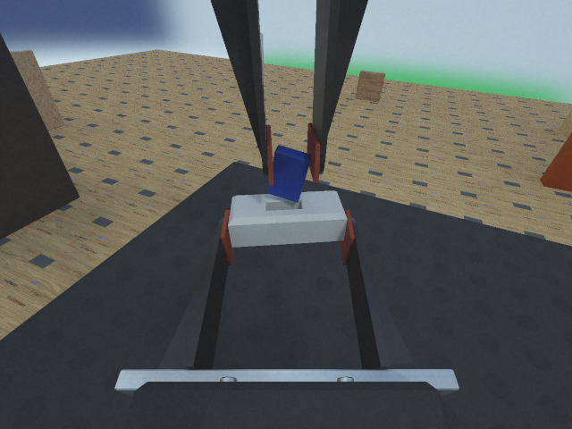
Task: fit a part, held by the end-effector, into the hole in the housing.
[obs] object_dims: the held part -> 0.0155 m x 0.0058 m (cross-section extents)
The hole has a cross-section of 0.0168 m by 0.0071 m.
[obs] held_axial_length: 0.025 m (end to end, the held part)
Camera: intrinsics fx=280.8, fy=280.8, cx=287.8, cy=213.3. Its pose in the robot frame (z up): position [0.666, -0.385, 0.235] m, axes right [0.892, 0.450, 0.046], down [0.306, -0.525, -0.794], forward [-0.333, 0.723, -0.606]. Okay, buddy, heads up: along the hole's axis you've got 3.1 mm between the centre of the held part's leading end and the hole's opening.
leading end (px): [283, 195]
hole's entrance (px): [284, 204]
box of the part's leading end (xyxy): [269, 188, 298, 202]
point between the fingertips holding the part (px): [291, 171]
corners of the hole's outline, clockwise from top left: [266, 201], [300, 199], [302, 208], [266, 210]
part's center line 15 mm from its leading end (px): [289, 171]
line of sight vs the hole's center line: 54°
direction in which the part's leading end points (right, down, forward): [-0.18, 0.67, 0.72]
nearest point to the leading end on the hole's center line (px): [283, 199]
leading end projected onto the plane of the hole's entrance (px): [284, 200]
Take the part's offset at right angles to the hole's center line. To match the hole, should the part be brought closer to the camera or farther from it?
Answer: Closer
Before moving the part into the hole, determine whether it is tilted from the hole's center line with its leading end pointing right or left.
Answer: left
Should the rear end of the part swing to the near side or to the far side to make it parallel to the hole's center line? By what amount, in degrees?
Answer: 10° to the far side
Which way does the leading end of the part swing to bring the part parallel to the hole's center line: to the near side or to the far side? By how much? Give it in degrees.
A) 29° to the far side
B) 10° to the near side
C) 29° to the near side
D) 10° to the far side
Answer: B
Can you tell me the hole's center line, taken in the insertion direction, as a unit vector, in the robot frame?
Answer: [0.05, 0.03, -1.00]
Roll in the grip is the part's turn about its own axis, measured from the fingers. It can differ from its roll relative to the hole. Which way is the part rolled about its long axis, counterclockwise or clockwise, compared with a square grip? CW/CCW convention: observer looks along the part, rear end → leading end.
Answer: clockwise
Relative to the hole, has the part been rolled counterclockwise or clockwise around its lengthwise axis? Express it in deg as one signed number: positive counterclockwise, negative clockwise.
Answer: -17
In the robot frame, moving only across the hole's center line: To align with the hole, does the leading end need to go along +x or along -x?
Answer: +x
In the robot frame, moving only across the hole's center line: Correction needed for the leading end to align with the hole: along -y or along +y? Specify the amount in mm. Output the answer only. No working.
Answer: 3.3 mm -y
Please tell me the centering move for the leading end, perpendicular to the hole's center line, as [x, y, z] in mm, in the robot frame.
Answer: [1.7, -3.3, 0.0]
